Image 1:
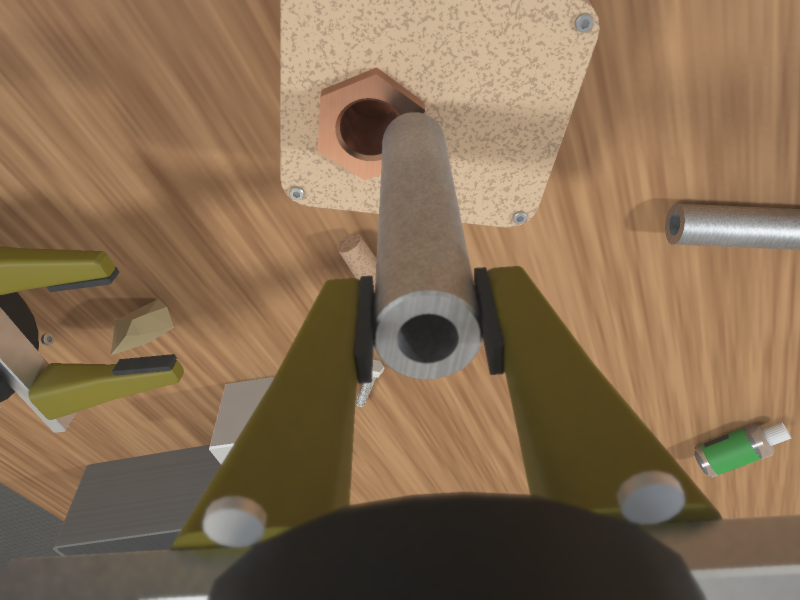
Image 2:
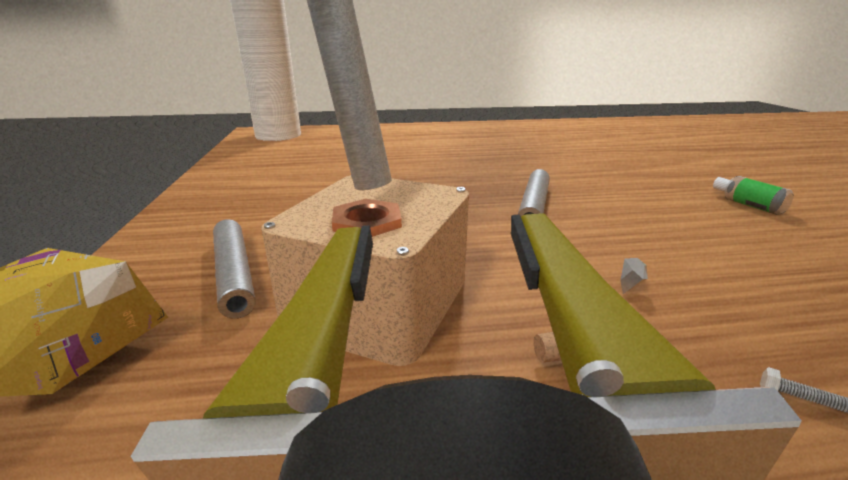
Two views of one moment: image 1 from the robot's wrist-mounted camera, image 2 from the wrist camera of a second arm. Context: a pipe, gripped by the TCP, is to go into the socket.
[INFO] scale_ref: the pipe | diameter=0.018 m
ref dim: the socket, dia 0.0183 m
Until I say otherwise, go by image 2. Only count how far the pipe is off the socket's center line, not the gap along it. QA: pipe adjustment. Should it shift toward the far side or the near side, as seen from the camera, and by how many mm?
Near side, 12 mm
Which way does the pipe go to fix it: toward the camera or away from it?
Toward the camera, 12 mm.
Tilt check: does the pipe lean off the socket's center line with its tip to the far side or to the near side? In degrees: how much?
4° to the near side
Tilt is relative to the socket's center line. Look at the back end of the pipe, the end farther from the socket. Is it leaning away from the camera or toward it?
Away
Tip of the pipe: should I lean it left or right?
Left.
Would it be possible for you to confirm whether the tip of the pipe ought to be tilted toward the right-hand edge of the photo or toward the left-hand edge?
It ought to be tilted toward the left-hand edge.
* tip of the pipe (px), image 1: [413, 143]
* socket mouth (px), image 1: [370, 130]
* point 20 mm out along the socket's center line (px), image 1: [367, 167]
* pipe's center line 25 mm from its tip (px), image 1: [416, 177]
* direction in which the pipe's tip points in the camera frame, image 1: [-0.01, -0.55, 0.84]
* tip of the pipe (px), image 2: [373, 183]
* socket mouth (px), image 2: [366, 212]
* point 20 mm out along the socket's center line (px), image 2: [363, 170]
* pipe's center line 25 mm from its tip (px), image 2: [360, 130]
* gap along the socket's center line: 9 mm
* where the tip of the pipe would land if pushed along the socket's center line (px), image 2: [374, 202]
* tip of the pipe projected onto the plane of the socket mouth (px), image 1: [413, 127]
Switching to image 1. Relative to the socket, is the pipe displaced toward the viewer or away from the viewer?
Toward the viewer
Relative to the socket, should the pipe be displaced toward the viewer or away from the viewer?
Away from the viewer
